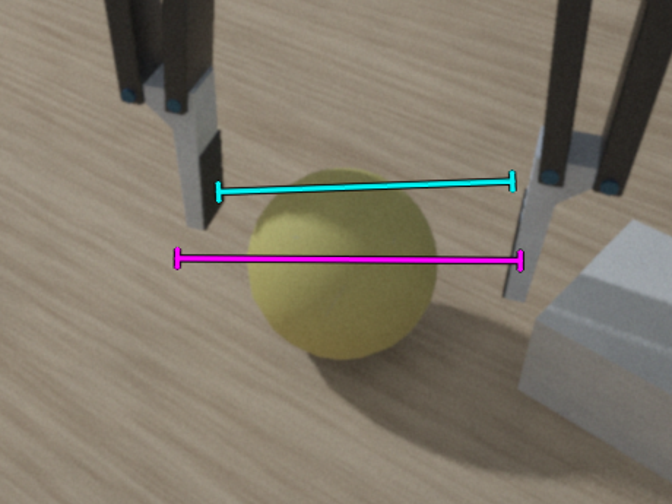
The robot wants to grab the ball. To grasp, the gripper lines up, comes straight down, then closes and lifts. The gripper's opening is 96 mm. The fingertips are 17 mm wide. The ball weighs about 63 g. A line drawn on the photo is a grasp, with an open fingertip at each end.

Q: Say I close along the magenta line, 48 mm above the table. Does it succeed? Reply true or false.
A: false
